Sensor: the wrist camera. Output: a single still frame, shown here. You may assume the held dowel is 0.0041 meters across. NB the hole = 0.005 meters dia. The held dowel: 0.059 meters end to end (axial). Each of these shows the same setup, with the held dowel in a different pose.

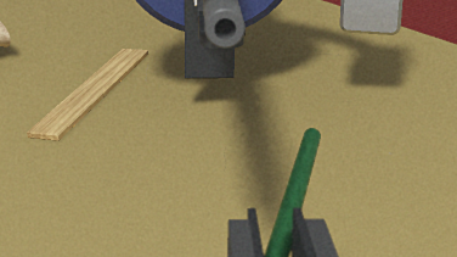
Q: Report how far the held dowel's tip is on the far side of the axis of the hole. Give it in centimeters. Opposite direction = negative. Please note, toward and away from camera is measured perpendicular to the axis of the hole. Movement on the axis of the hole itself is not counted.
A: 3.13
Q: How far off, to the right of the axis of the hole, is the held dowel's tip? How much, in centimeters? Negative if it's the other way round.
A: 1.14
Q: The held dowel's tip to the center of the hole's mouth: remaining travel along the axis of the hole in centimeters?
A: Hard to tell when looking along the axis: probably 0.00 to 1.40 cm. A look from the side would settle it.

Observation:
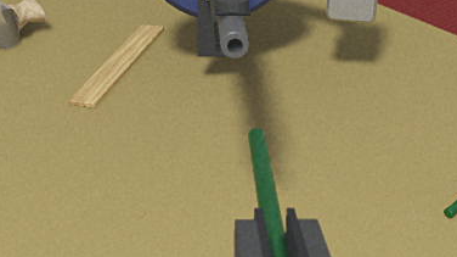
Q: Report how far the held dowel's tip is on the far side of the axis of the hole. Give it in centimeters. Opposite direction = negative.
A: 0.11
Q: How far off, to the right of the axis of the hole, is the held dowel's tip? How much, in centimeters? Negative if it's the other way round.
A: 0.15
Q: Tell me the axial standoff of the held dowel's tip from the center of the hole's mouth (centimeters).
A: 5.80

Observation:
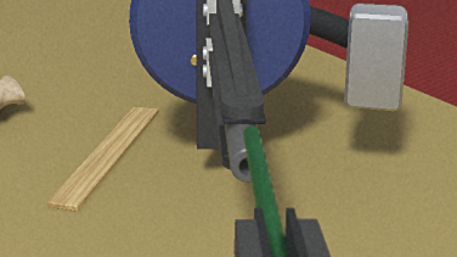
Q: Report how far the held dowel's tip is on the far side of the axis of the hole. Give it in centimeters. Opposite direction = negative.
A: -1.07
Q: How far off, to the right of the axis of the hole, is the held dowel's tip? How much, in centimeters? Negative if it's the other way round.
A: 0.23
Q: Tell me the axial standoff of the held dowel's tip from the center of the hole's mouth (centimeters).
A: 0.50

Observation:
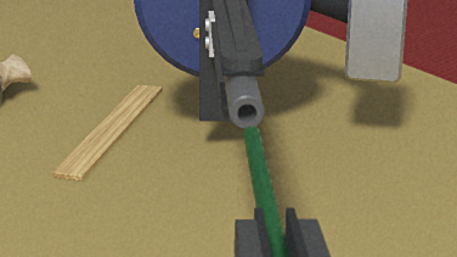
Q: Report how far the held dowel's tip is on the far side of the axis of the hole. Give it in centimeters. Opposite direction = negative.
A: 0.00
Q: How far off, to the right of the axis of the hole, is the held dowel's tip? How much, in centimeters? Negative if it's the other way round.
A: 0.00
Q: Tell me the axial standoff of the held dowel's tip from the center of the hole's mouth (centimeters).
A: 1.33

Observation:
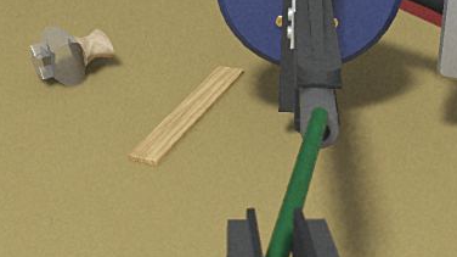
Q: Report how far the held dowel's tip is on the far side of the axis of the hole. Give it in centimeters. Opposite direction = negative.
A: -0.53
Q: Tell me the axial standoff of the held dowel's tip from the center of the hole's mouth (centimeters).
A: 0.16

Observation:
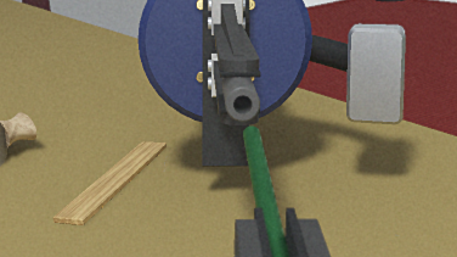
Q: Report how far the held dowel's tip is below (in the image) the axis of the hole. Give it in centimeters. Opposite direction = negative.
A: 0.34
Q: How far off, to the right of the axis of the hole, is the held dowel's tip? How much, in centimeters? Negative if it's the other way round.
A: 0.11
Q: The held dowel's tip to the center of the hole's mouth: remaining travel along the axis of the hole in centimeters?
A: Hard to tell when looking along the axis: probably 1.30 to 3.30 cm. A look from the side would settle it.

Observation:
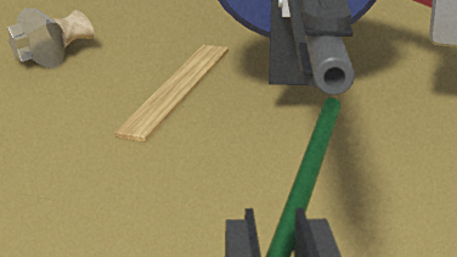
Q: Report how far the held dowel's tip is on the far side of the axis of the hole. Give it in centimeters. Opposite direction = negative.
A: 0.62
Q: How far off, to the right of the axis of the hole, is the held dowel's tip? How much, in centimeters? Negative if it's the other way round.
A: -0.21
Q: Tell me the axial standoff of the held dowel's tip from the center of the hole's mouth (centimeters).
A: 0.07

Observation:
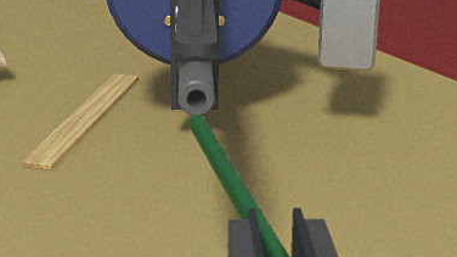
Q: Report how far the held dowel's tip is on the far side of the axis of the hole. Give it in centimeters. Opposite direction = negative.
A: 0.12
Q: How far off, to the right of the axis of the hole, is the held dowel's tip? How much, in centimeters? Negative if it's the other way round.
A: -0.02
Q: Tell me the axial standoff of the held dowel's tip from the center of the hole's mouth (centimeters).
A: 1.16
